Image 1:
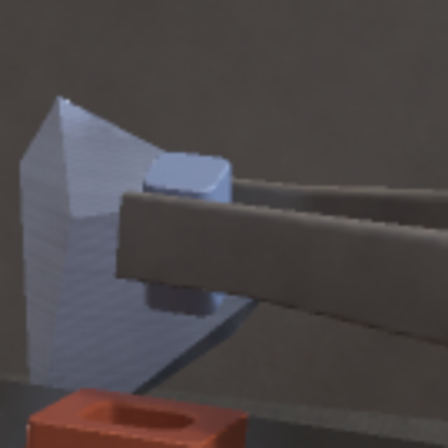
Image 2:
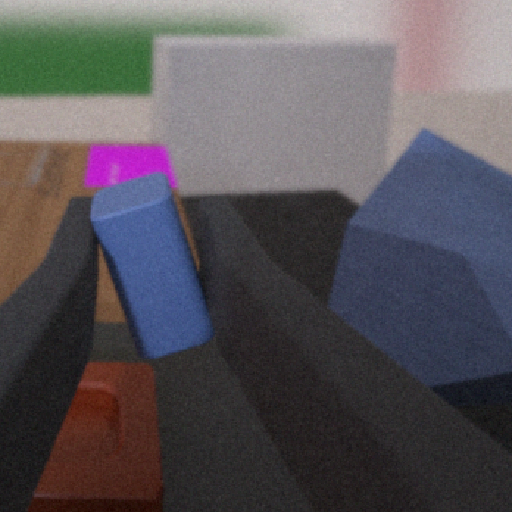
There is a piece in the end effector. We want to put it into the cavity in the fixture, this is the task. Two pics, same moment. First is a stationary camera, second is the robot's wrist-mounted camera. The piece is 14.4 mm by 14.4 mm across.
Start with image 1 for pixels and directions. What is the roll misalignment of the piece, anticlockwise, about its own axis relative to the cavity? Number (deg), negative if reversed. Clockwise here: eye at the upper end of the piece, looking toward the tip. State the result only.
0.0

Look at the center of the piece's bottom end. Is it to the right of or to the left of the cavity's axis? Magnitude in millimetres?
right, 7.1 mm

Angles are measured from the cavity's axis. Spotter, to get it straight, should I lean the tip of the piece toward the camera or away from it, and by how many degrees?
Toward the camera, 18.4°

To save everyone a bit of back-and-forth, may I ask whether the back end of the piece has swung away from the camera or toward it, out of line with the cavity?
Toward

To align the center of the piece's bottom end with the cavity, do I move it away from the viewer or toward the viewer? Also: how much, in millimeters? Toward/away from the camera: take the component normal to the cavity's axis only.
toward, 18.2 mm

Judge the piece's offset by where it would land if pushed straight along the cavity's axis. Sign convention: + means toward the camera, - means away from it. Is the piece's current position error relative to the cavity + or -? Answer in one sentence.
The error is -.

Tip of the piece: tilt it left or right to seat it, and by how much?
Left by 5.0°

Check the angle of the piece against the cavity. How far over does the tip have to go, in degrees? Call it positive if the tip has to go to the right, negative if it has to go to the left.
-5.0°
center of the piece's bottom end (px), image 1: (187, 296)
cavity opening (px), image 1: (139, 415)
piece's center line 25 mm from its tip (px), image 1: (186, 180)
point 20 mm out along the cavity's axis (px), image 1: (148, 311)
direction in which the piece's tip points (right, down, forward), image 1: [0.06, 0.83, 0.55]
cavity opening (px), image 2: (68, 418)
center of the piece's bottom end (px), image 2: (174, 328)
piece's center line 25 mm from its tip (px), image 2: (133, 204)
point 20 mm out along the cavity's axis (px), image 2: (69, 321)
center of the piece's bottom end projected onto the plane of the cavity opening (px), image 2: (171, 426)
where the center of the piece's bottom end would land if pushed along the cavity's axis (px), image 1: (177, 397)
